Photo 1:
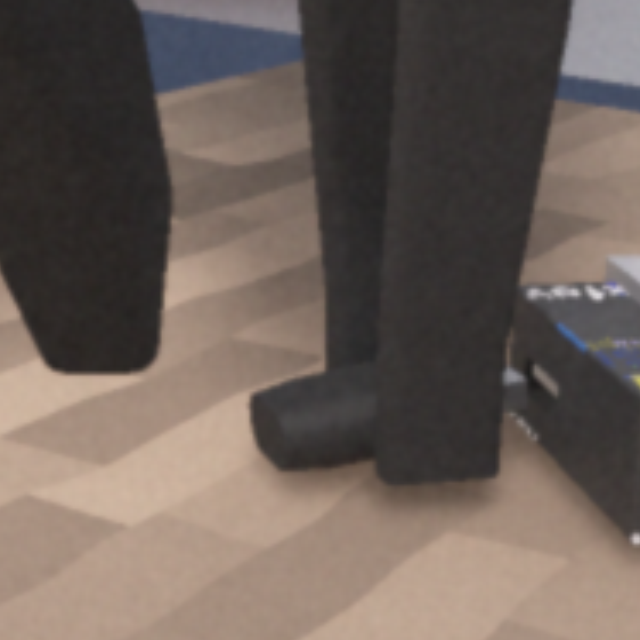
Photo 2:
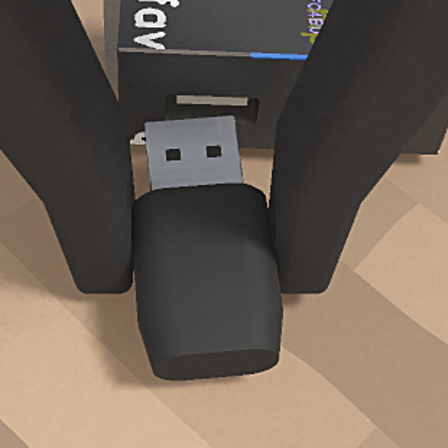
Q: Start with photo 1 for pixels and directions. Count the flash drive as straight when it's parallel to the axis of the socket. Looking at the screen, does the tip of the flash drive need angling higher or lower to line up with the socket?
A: Lower
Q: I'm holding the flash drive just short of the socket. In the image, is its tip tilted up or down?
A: Up
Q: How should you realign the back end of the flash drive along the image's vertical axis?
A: Tilt it up
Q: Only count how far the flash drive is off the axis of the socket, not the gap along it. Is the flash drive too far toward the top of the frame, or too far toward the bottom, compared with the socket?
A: Too far toward the top
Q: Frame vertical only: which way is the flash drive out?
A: Toward the top
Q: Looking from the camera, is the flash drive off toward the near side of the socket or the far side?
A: Far side
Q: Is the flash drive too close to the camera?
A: No.
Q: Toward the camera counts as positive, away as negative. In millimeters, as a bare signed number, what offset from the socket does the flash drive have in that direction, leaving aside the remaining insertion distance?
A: -3
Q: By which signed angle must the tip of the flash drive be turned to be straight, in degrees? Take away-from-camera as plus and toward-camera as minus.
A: -3°
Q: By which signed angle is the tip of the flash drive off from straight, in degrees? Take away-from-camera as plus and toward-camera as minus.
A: +3°
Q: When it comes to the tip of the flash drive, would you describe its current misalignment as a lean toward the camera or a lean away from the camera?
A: Away
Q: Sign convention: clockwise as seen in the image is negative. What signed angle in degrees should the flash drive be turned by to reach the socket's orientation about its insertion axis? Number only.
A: -3
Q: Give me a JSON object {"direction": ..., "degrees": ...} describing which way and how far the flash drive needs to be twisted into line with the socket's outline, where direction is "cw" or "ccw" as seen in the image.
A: {"direction": "cw", "degrees": 3}
